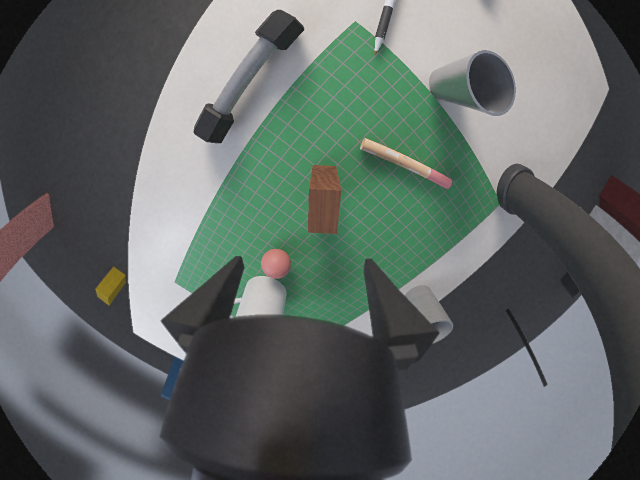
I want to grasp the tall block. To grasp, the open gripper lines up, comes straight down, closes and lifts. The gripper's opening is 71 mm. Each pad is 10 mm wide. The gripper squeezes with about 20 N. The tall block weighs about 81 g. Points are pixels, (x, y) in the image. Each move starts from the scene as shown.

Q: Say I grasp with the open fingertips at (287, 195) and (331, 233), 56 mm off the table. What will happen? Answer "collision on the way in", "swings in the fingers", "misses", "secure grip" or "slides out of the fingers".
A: slides out of the fingers

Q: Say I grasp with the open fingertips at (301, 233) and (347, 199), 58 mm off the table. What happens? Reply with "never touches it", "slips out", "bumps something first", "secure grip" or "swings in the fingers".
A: slips out

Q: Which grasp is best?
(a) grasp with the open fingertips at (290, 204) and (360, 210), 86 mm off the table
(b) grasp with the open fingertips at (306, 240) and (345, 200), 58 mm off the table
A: (a)
